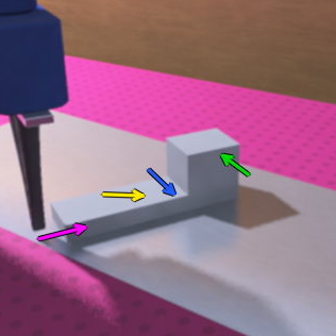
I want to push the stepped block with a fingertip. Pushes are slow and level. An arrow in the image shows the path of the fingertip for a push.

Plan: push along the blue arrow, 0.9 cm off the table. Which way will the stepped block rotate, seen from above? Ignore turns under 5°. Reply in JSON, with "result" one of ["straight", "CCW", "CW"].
{"result": "straight"}
